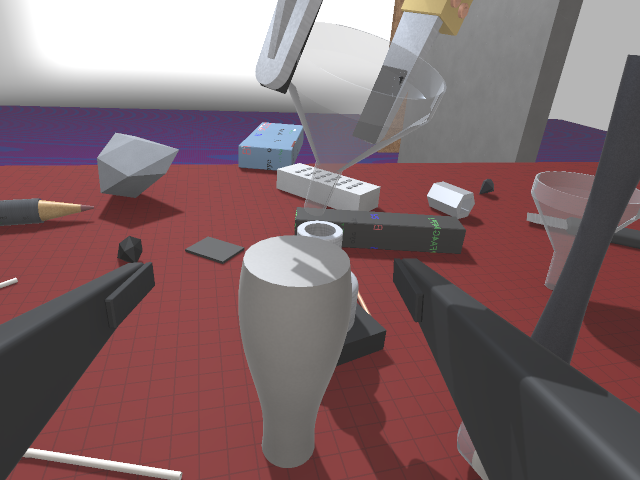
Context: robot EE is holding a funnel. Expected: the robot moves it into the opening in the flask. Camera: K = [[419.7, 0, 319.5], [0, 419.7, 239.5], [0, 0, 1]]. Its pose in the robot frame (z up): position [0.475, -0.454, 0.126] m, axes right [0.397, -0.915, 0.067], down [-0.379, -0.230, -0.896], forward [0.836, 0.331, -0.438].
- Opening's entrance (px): (320, 229)
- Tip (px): (314, 209)
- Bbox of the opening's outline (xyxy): [304, 223, 335, 236]
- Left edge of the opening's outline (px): (304, 228)
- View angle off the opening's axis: 65 degrees
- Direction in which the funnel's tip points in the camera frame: [-0.28, 0.70, 0.65]
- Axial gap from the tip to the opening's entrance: 9 mm
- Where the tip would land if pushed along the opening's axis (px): (313, 226)
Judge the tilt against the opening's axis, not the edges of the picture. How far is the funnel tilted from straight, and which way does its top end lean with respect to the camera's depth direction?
16 degrees, top end toward the camera
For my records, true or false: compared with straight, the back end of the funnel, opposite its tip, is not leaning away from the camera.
True
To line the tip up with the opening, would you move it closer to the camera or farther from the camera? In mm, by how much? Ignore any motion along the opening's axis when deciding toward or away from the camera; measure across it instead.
Closer, 3 mm
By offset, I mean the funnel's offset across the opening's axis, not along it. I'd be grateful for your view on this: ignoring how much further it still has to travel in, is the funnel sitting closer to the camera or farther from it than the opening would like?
farther
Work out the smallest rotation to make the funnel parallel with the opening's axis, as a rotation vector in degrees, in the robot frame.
[-18, 10, 0]
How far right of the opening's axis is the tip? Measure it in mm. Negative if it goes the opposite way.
-3
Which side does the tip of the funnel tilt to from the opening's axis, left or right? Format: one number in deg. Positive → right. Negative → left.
-13
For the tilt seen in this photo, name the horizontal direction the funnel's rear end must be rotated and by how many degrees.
Left, 13°
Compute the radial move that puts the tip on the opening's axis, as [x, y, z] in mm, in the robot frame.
[-1.7, -4.4, 0.0]
